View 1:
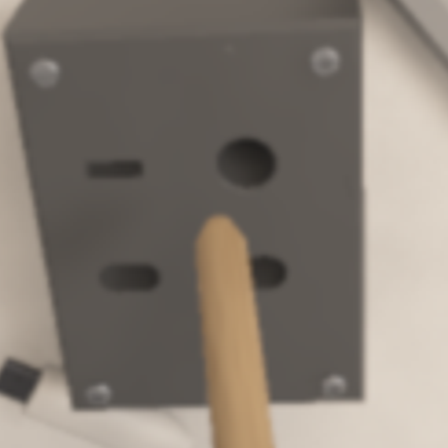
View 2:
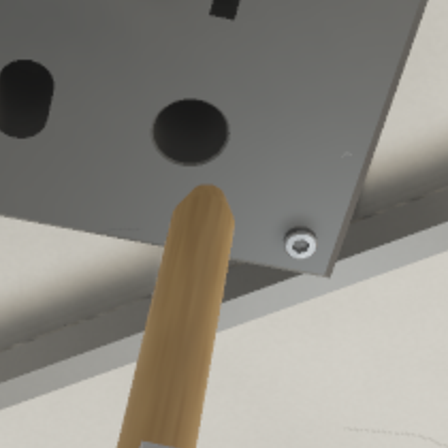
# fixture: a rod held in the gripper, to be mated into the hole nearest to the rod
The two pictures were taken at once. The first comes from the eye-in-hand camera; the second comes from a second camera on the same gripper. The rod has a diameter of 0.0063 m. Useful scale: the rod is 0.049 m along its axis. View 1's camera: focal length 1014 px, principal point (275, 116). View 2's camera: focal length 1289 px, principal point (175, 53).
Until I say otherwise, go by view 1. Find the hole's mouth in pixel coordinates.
(246, 164)
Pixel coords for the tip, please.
(218, 226)
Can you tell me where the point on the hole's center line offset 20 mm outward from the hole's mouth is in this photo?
(242, 242)
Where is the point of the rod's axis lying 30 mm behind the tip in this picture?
(239, 411)
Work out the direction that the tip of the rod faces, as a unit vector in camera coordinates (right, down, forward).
[-0.12, -0.56, 0.82]
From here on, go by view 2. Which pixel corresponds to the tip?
(208, 198)
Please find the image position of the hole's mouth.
(190, 132)
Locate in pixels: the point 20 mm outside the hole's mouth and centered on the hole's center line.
(192, 234)
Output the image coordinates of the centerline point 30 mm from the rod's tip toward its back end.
(161, 424)
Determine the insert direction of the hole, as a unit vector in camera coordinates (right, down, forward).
[0.00, -0.46, 0.89]
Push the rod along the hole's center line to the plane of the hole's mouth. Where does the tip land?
(204, 111)
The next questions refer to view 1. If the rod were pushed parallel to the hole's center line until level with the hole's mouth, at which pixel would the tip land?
(224, 159)
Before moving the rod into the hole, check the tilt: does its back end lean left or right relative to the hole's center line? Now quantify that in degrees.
right, 7°
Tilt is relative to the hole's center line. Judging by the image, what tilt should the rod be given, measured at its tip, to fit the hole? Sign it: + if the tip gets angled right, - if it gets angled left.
7°
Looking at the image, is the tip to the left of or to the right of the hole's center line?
left
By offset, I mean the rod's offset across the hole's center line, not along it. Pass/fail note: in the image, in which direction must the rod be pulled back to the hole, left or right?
Right
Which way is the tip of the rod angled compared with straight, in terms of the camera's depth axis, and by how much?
Toward the camera, 6°
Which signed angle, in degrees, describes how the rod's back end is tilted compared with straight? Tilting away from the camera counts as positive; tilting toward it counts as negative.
+6°
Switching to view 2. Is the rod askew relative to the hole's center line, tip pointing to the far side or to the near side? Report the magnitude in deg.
near side, 4°
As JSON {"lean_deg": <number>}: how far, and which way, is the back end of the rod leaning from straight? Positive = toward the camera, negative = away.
{"lean_deg": -4}
